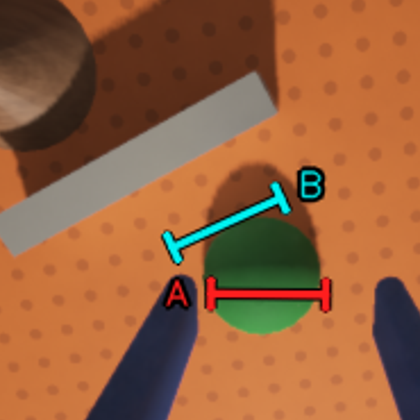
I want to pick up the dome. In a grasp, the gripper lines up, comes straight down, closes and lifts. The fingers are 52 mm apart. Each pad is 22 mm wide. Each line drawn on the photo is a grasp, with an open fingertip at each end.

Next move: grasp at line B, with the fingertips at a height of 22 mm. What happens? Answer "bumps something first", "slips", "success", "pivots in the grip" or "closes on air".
closes on air
